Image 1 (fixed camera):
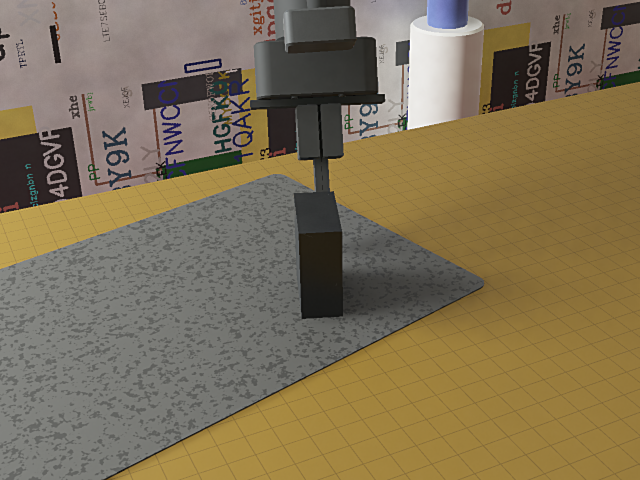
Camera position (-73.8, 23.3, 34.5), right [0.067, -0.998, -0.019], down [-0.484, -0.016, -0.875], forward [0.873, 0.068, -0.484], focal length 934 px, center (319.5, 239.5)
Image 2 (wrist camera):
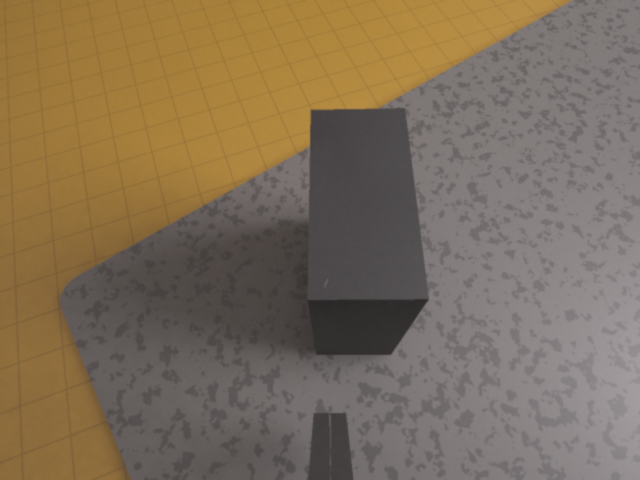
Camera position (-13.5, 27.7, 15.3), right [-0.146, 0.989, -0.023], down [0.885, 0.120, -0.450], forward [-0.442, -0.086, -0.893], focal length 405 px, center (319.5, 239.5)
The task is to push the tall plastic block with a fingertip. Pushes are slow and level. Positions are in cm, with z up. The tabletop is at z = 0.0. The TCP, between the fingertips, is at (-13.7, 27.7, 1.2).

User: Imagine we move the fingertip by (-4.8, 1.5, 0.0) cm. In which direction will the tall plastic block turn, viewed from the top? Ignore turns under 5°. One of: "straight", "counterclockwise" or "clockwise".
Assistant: counterclockwise

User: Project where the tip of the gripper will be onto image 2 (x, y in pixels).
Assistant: (389, 297)
